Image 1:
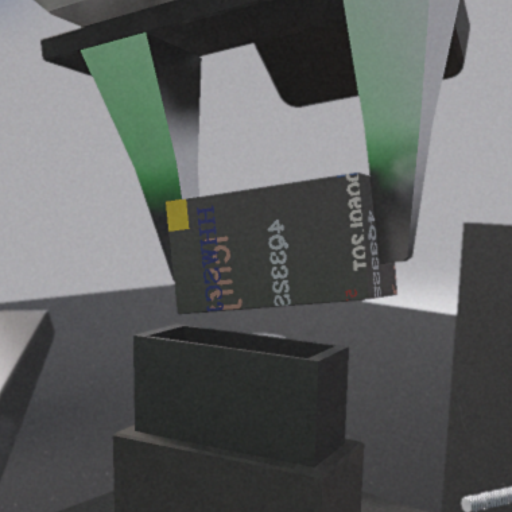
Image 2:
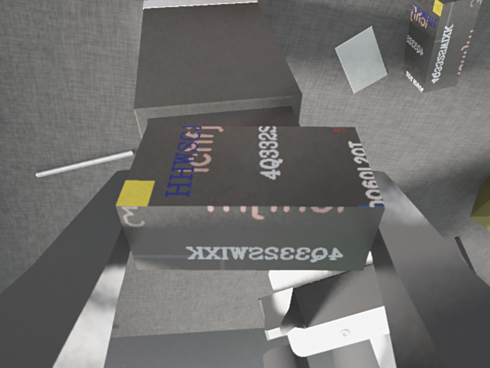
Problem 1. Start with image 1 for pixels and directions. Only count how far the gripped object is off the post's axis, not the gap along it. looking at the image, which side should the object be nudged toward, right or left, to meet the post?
left
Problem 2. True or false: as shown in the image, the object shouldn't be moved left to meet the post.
False
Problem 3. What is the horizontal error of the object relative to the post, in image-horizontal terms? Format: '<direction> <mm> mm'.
right 11.3 mm
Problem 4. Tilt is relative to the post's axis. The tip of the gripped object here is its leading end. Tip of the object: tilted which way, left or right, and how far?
7° to the right
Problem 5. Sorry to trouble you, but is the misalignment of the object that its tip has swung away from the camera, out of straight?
No
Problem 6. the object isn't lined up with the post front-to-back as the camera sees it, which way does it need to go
forward, toward the camera
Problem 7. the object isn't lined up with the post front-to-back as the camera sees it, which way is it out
back, away from the camera
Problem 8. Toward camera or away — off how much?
10.7 mm away from the camera.
